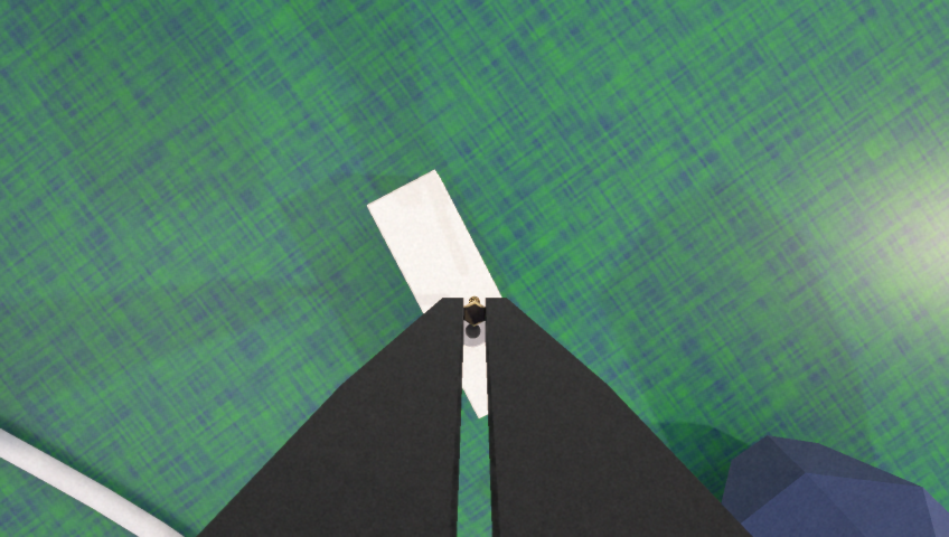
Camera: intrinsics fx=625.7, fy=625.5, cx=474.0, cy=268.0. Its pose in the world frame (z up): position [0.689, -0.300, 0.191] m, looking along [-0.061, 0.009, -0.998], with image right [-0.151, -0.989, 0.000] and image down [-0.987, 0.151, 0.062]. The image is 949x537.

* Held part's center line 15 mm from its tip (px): [474, 309]

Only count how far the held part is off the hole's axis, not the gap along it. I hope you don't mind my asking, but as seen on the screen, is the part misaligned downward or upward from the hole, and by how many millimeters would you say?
Upward, 7.9 mm

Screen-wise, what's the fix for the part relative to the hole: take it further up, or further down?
Take it further down on the screen.
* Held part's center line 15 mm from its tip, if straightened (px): [474, 309]

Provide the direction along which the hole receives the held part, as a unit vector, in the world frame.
[0.00, 0.00, -1.00]
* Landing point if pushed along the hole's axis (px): [474, 300]

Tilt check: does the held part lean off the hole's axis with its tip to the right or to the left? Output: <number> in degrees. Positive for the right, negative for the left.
0

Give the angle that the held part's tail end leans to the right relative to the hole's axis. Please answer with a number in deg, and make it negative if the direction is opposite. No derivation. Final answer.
0

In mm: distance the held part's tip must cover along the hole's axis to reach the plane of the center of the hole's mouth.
Can't tell exactly from nearly end-on: probably 0 to 17 mm. A side view would help.
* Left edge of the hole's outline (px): [465, 330]
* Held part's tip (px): [474, 301]

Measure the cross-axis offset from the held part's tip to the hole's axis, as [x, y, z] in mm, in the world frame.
[-7.8, 1.6, 0.0]
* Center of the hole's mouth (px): [472, 330]
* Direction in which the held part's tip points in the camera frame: [0.00, -0.06, 1.00]
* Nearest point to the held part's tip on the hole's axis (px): [472, 332]
